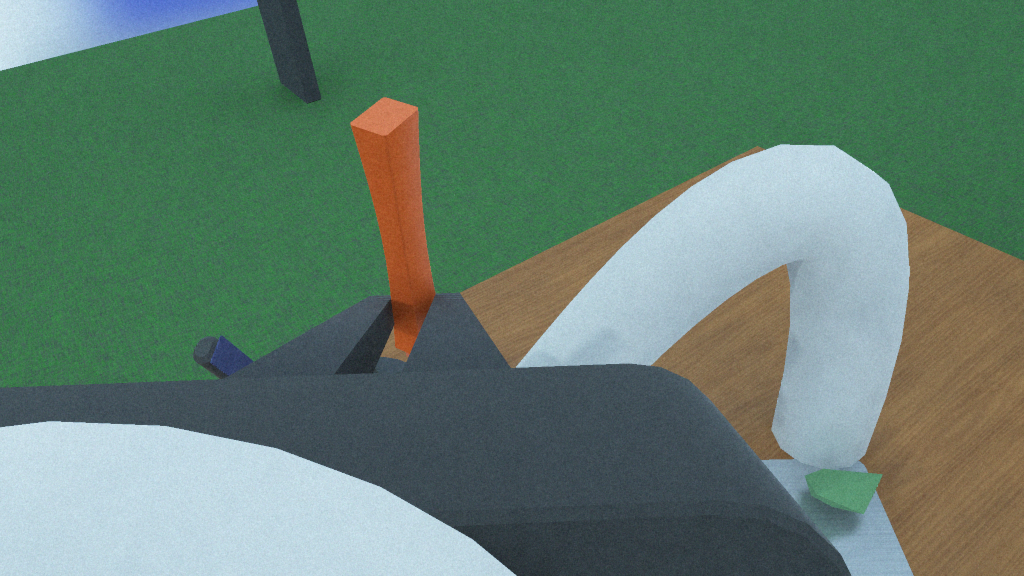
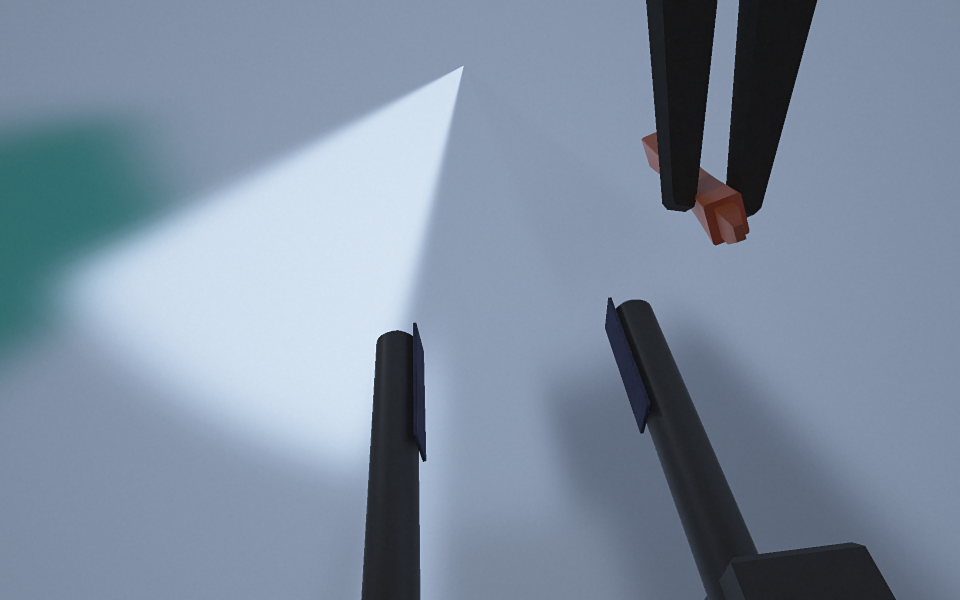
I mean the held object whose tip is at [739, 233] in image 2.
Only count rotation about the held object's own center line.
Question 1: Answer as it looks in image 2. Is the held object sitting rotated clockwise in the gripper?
no
